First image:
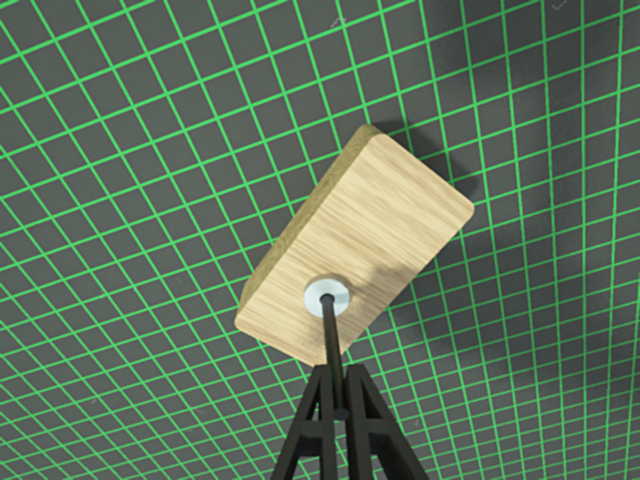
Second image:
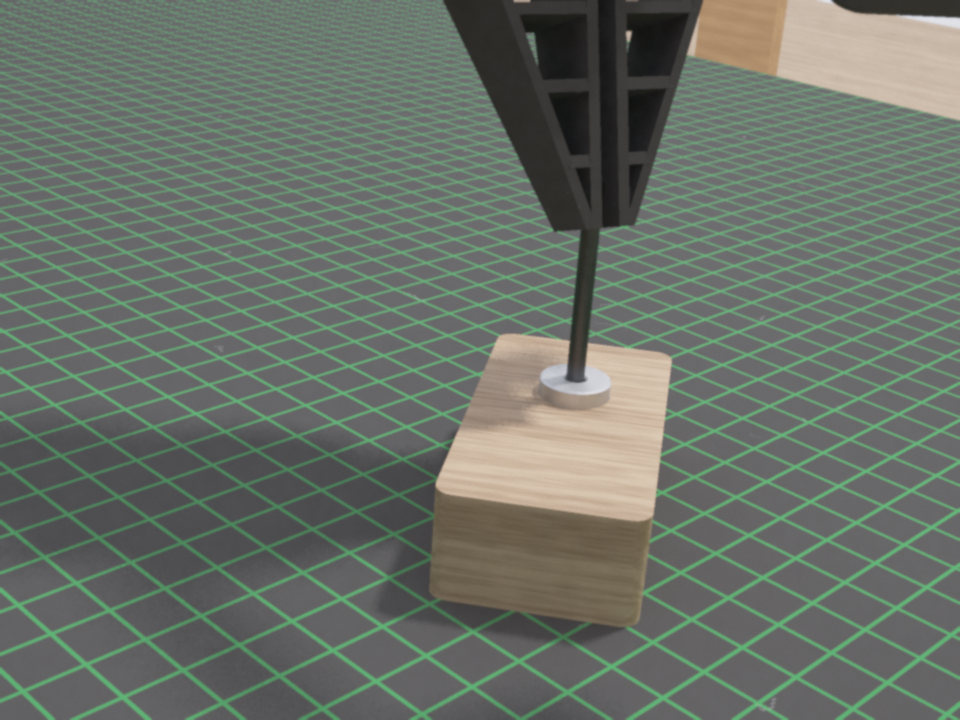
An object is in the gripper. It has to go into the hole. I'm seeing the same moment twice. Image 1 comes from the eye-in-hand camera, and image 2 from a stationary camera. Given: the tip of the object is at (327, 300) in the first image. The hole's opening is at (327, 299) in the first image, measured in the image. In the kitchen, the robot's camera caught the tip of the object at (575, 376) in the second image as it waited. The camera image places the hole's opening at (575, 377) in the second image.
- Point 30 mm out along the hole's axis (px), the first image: (333, 356)
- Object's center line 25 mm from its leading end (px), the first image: (332, 345)
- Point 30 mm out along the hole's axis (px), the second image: (587, 264)
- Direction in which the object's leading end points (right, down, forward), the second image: [-0.07, 0.91, 0.41]
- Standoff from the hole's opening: 0.2 mm
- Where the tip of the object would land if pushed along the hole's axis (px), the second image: (575, 377)
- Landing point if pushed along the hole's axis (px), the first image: (327, 300)
